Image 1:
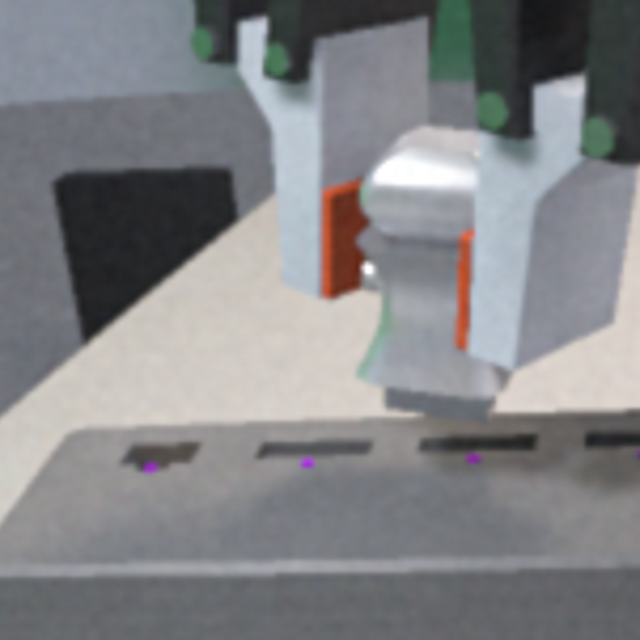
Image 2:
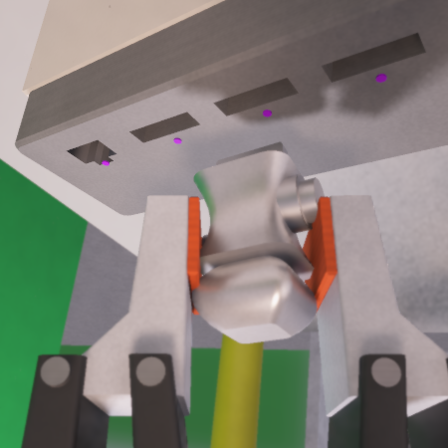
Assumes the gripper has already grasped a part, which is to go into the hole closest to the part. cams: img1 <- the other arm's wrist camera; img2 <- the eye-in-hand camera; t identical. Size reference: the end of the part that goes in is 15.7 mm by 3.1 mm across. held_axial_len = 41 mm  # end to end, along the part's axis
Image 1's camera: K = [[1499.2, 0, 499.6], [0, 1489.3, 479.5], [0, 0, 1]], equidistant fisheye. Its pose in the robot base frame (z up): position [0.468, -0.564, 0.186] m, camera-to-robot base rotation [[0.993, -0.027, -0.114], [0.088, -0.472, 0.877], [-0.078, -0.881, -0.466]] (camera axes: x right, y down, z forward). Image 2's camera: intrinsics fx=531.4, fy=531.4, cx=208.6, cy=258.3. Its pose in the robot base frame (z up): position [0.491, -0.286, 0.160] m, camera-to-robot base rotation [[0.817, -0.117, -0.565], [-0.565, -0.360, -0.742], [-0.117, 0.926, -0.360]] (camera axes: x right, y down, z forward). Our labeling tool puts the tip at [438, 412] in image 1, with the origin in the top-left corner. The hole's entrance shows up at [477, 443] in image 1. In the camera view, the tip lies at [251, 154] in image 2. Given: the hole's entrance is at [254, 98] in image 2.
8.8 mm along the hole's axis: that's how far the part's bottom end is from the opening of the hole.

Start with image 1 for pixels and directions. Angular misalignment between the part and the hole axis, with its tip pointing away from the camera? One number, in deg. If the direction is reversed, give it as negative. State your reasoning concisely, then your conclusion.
If it were straight, the part would be seen about 65° from end-on
It's seen about 63° from end-on
Its tail end leans 65 - 63 = 2° toward the camera, so its tip points away from the camera
Answer: 2
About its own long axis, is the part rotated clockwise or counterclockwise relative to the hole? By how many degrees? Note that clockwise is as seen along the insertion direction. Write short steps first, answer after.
Across its tip, its midline runs from [388, 405] to [489, 418]
Matched to the hole, that would run from [387, 408] to [490, 416]
So it's rolled about 7° clockwise
Answer: Clockwise, 7°
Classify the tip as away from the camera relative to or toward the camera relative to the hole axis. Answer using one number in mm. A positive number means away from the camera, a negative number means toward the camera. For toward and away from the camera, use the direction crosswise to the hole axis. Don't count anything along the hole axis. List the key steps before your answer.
Image 1: tip at [438, 412], hole at [477, 443]
Image 2: tip at [251, 154], hole at [254, 98]
Let g be the gap along the axis, d the offset away from image 1's camera, and s the offset to the right in image 1
s ≈ -5.2 mm
In image 1 it looks 5.1 mm out along the axis: 0.9 g + 0.44 d + 0.01 s = 5.1
In image 2 it looks 12.0 mm out along the axis: 0.78 g - 0.45 d - 0.42 s = 12.0
Solving: g = 8.9 mm, d = -6.4 mm
Answer: -6.4
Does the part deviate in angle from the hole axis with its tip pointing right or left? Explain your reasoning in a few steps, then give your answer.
Tip at [438, 412]
30 mm back along its center line: [445, 216]
If it were straight, that would be at [418, 215]
The difference has a component of 26.9 px right
At about 7.35 px/mm, that's 26.9 / 7.35 = 3.7 mm
Its tail end leans asin(3.7 / 30) = 7° that way, so its tip points left
Answer: Left
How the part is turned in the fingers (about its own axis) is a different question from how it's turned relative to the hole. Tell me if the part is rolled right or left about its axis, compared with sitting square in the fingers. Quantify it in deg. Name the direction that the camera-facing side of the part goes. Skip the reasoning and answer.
Right, 27°
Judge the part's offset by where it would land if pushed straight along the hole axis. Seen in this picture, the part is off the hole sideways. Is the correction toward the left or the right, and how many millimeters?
Toward the right, 5.2 mm
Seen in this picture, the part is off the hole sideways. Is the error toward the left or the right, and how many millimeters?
Toward the left, 5.2 mm
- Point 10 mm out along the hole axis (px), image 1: [471, 383]
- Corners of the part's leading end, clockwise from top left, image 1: [391, 401], [491, 414], [487, 423], [386, 409]
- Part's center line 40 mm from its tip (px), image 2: [256, 328]
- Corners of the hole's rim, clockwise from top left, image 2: [213, 102], [287, 77], [298, 93], [226, 116]
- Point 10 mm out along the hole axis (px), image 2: [250, 137]
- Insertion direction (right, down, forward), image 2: [0.12, -0.93, 0.36]
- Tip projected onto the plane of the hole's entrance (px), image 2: [254, 121]
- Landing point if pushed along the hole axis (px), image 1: [444, 465]
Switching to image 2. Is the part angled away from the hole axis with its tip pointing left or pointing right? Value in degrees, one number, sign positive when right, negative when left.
-6
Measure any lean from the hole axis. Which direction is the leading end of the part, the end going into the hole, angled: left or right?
left
